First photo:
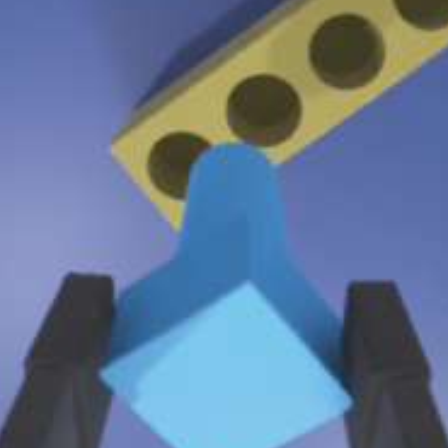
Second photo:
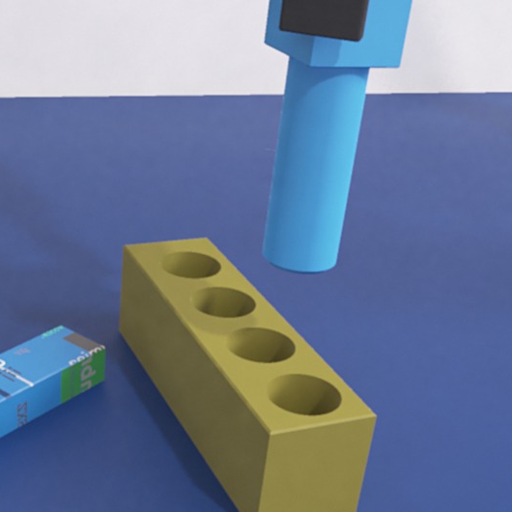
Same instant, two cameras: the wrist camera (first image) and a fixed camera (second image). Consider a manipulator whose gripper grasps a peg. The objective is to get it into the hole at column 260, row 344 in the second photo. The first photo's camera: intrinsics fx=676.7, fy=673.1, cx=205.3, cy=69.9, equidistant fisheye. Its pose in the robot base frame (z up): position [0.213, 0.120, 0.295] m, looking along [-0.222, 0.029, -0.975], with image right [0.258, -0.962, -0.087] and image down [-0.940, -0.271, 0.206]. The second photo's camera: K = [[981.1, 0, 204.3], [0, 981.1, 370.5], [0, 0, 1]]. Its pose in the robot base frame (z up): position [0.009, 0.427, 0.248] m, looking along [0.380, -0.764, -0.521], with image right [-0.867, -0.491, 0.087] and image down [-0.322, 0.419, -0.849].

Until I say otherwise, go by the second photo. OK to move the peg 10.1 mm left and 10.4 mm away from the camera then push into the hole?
No. Tilt the peg's tail end 2 deg towards the camera, pivoting on its tip. Then make that move, and slide it straight in.
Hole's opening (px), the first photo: (263, 111)
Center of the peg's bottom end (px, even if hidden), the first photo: (233, 180)
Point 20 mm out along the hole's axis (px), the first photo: (263, 126)
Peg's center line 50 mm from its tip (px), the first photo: (232, 252)
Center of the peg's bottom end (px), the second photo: (298, 261)
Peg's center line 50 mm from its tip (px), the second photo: (318, 131)
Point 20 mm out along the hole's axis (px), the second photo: (266, 301)
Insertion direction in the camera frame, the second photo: [-0.09, 0.85, 0.52]
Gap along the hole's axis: 44.2 mm
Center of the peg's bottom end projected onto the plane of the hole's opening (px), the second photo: (283, 360)
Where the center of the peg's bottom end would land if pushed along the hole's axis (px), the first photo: (239, 139)
